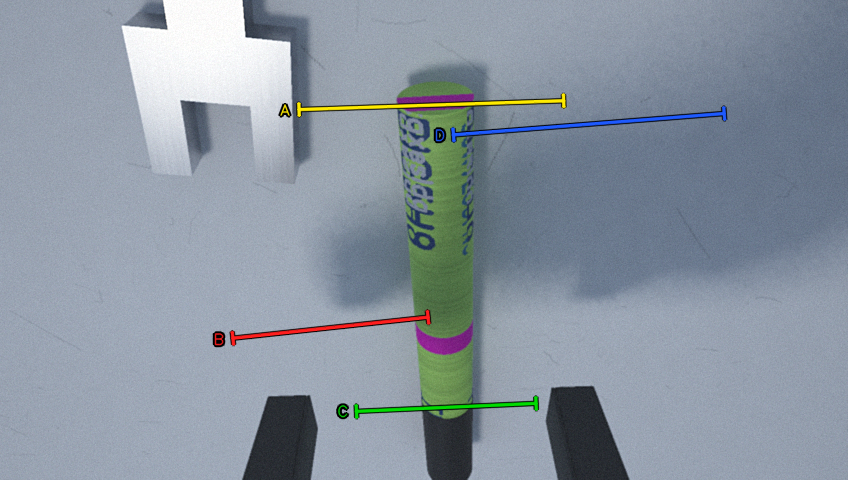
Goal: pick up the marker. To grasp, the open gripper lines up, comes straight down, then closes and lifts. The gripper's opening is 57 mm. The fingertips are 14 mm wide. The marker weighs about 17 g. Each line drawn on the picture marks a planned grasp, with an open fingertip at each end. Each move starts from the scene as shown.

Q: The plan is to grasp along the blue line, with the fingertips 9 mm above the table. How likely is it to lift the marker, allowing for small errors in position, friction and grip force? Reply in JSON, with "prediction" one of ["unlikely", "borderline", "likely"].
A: {"prediction": "unlikely"}

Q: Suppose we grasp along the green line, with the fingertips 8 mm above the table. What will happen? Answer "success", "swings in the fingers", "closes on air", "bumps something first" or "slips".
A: success

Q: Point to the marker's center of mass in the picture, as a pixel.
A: (444, 331)
